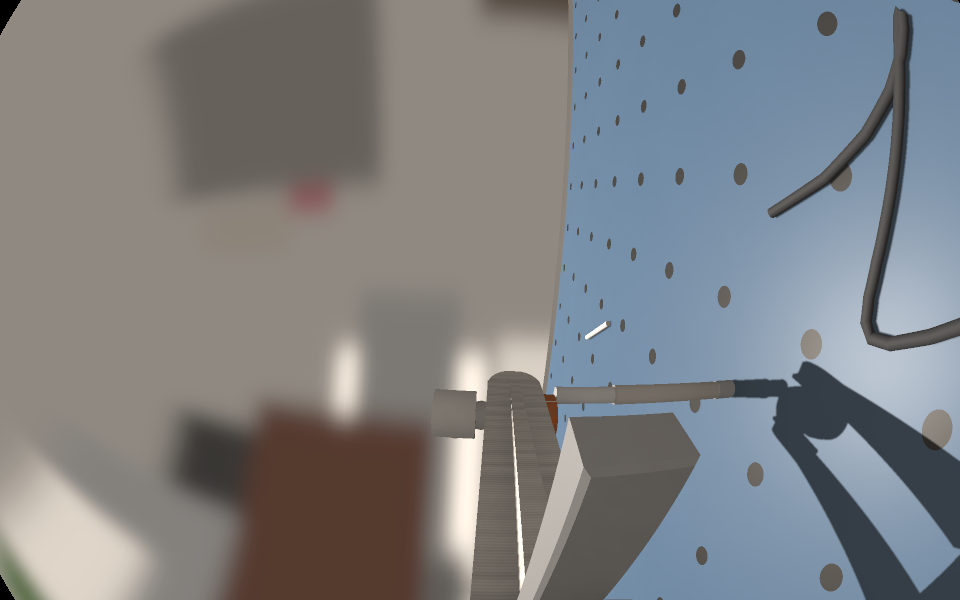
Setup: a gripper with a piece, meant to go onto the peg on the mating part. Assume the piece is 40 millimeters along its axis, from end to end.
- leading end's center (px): (553, 416)
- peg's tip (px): (555, 395)
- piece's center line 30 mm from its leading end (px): (464, 414)
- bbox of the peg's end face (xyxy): [553, 386, 557, 403]
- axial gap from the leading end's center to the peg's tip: 1 mm
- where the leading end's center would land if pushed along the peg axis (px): (557, 416)
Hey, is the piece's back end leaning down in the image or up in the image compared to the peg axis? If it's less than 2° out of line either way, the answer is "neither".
neither
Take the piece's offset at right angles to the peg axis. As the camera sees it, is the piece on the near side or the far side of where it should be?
the near side
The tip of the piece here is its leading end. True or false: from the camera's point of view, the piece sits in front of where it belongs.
True
